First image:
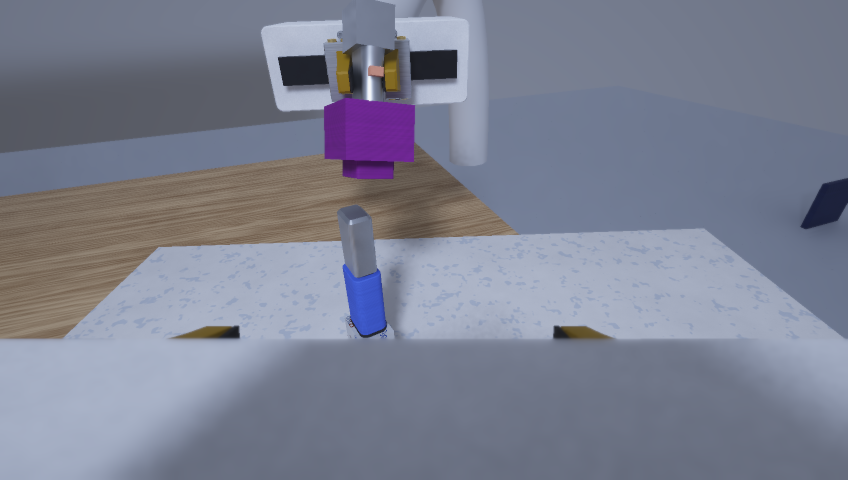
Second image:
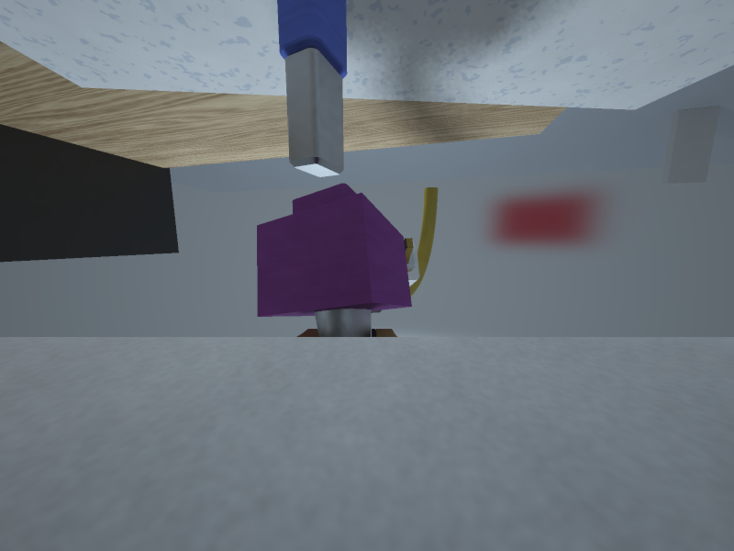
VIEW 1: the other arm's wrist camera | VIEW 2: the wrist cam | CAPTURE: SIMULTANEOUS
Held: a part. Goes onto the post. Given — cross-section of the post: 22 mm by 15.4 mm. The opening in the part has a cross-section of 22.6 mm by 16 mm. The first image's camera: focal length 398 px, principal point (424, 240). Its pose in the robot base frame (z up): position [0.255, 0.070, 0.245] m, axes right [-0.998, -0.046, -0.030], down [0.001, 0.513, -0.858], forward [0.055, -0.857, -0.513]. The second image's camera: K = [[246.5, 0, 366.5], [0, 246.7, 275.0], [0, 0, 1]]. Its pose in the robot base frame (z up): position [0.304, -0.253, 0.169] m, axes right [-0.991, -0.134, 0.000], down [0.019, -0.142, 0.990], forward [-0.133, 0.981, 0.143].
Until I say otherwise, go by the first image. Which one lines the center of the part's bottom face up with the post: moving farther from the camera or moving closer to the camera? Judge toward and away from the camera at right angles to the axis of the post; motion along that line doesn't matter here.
closer
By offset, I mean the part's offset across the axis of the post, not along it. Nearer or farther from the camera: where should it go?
nearer
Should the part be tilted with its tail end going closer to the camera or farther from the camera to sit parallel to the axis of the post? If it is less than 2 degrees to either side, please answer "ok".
closer
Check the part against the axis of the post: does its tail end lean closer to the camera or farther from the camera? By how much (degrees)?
19 degrees farther
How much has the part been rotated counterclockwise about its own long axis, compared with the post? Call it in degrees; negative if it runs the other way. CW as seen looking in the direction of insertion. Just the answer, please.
-2
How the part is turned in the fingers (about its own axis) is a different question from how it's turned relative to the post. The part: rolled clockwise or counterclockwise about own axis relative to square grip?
counterclockwise
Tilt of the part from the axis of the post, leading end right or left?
left
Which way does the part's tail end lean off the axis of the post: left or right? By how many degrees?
7 degrees right
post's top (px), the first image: (353, 211)
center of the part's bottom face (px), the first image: (367, 177)
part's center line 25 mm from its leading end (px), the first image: (367, 134)
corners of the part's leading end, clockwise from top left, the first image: (341, 176), (376, 176), (394, 179), (357, 178)
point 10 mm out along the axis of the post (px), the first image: (351, 196)
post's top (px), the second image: (318, 171)
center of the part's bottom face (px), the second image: (337, 207)
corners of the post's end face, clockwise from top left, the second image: (293, 167), (316, 163), (340, 174), (319, 177)
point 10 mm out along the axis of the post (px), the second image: (318, 195)
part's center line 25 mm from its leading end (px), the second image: (342, 268)
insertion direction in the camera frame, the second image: [0.00, -0.99, -0.14]
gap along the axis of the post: 0.0167 m
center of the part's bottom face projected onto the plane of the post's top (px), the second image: (337, 163)
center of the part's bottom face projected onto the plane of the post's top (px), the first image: (370, 203)
